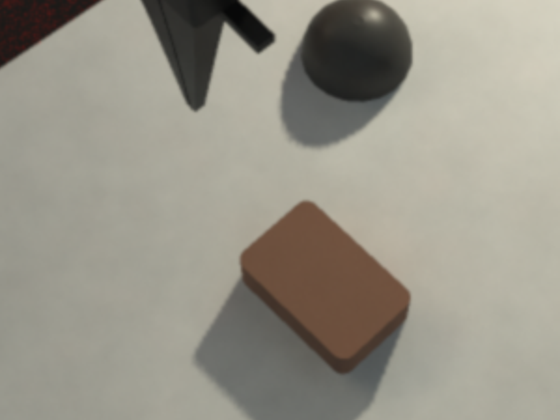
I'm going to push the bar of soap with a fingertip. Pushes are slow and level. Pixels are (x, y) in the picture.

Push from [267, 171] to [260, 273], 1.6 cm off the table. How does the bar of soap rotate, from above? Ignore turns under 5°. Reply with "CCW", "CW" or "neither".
CCW

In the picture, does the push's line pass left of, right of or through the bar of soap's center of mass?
Left of it

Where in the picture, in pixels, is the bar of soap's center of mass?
[324, 286]

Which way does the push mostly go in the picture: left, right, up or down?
down
